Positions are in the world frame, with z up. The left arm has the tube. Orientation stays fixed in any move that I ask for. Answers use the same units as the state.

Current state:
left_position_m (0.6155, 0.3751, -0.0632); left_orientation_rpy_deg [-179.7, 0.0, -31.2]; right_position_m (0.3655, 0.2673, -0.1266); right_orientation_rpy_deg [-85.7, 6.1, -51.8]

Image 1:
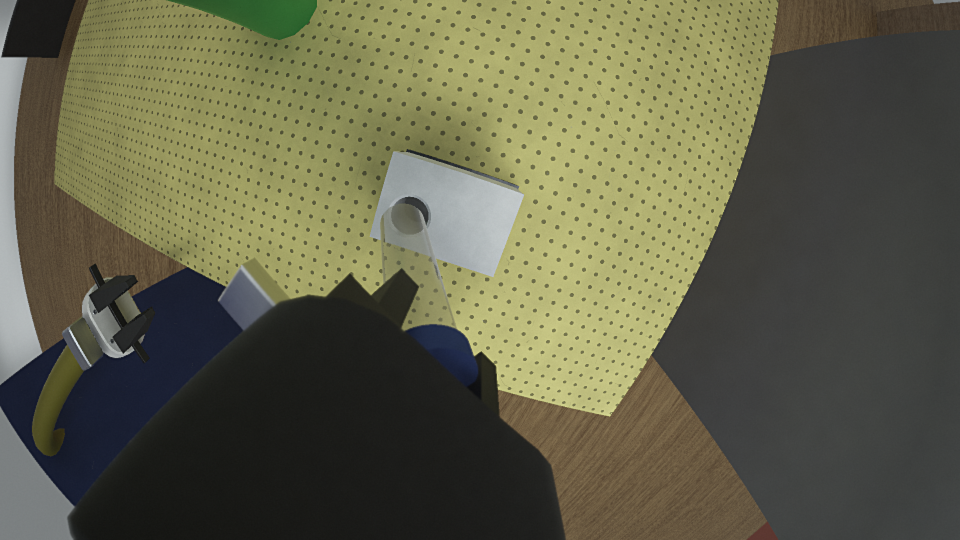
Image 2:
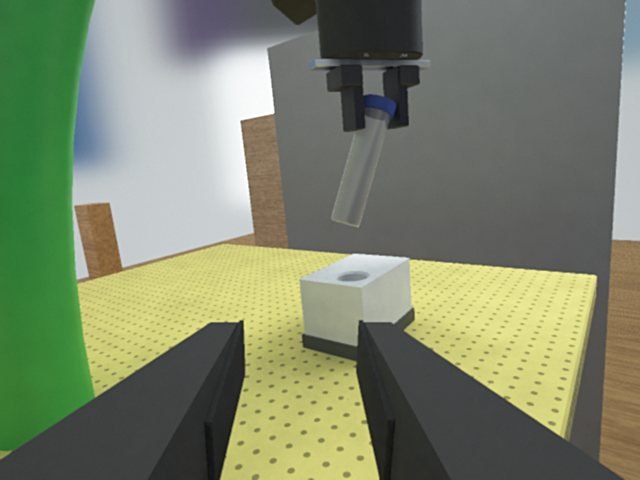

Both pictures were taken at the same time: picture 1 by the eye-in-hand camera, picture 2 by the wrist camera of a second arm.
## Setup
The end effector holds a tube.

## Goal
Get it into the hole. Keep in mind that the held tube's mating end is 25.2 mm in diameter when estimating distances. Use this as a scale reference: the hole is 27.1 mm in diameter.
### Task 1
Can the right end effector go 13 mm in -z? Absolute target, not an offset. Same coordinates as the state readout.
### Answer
(0.3655, 0.2673, -0.1396)
